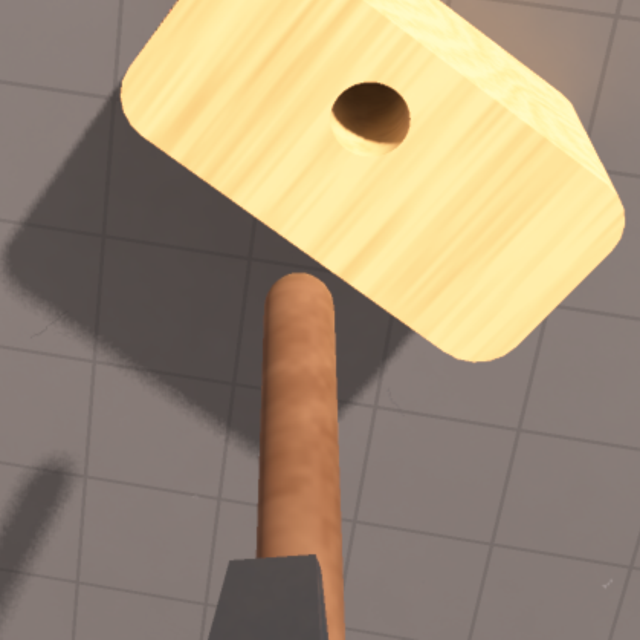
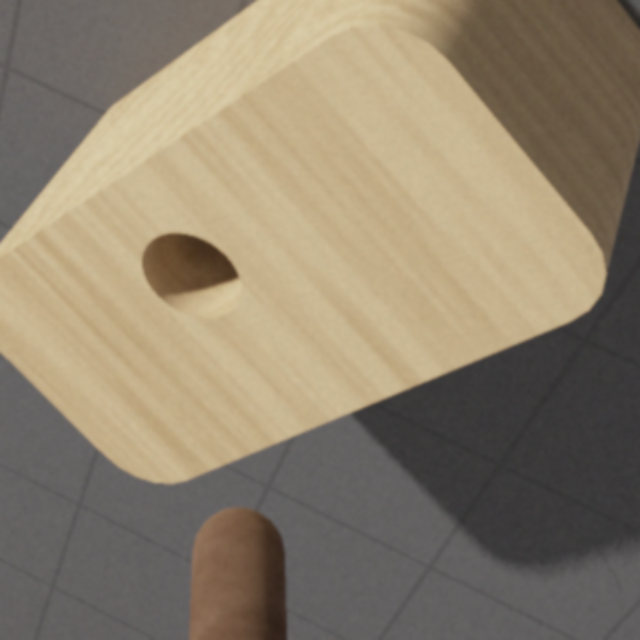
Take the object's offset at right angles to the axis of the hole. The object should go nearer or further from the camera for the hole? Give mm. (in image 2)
Nearer, 4.6 mm.
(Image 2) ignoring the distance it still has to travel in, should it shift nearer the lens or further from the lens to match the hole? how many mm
nearer the lens, 4.6 mm
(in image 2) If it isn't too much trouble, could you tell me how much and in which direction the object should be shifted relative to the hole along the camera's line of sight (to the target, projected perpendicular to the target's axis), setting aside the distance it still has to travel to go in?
4.6 mm toward the camera
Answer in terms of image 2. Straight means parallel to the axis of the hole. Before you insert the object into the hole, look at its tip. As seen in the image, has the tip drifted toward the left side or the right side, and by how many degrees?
The left side, 19 degrees
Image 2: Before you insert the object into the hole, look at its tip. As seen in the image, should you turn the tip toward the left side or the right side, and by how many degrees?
The right side, 19 degrees
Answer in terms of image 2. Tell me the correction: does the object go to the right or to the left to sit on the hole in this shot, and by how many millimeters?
To the left, 12.9 millimeters
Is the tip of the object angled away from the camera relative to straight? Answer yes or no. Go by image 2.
yes
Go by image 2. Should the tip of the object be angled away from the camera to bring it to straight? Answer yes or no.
no
